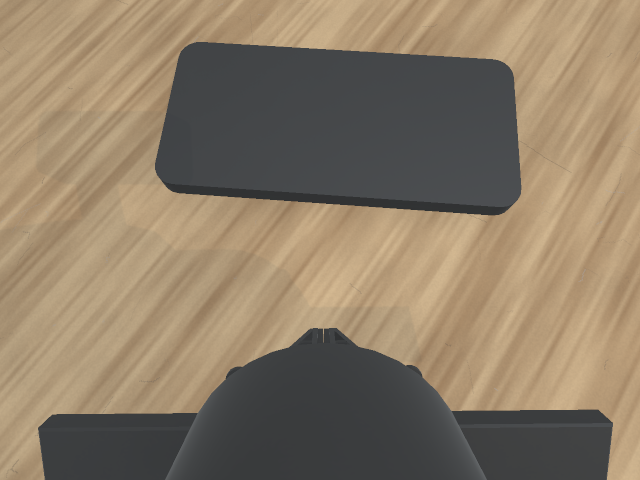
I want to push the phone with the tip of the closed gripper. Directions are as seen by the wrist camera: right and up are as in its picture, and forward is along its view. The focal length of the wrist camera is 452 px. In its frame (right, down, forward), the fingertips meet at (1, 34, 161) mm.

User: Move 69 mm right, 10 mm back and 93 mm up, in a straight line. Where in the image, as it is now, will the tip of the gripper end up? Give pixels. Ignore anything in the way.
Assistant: (532, 62)

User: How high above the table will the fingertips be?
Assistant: 43 mm

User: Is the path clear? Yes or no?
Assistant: Yes

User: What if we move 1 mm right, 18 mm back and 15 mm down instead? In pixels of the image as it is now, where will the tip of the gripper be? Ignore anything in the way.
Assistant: (326, 396)
